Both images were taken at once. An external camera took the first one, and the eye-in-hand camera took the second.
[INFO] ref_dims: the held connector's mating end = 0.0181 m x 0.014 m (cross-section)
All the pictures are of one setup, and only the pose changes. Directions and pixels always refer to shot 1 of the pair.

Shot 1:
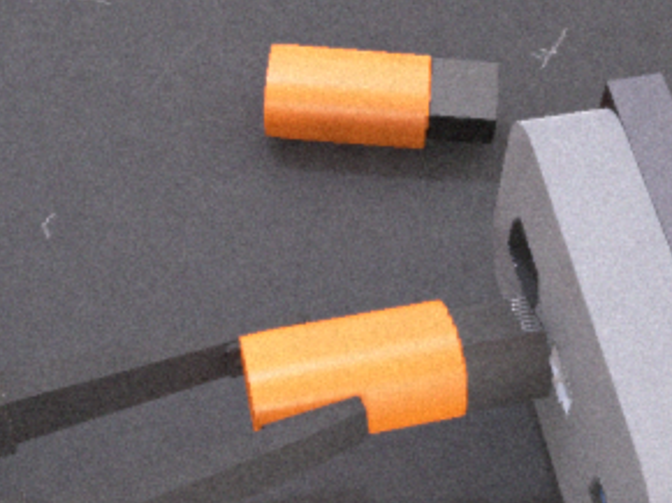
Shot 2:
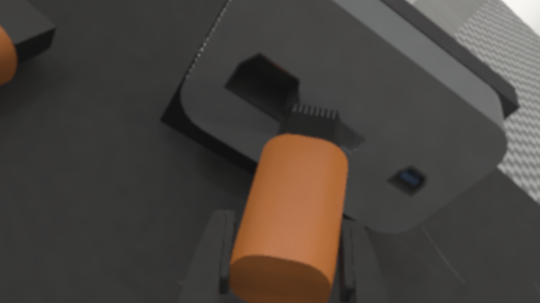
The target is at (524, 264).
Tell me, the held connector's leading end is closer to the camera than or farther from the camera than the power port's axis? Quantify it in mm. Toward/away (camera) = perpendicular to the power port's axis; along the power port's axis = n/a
Closer, 6.4 mm
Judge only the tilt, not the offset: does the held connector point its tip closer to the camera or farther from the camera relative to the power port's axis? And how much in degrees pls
0°
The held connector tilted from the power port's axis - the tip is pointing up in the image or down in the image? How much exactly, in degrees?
0°

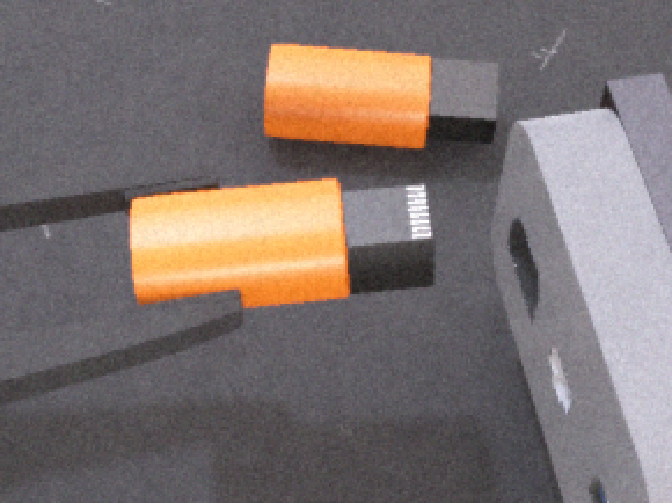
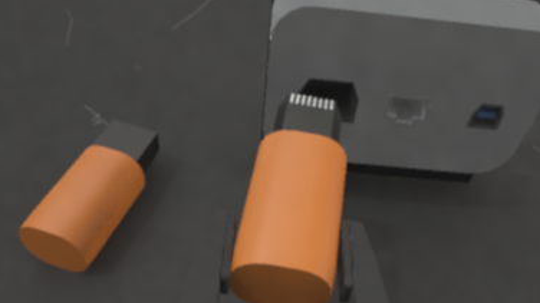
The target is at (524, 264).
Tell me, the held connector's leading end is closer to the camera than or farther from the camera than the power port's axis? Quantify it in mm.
Closer, 3.6 mm
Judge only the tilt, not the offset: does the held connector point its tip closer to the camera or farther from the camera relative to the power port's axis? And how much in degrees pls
Closer, 6°
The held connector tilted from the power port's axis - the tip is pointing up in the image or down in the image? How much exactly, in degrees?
Down, 4°

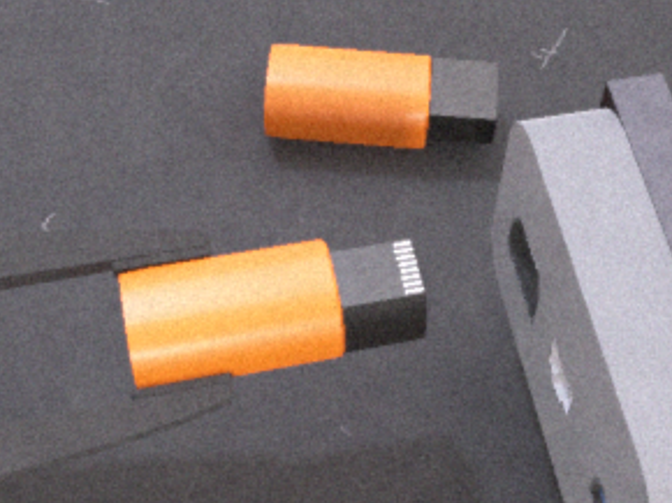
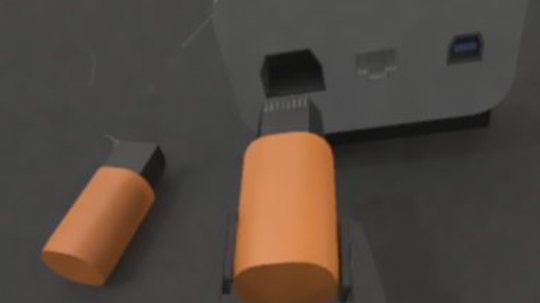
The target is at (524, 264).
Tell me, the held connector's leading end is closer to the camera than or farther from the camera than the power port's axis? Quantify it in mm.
Closer, 0.1 mm
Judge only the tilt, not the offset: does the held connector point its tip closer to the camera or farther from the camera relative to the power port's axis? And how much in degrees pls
0°
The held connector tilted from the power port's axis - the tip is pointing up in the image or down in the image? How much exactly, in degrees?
0°
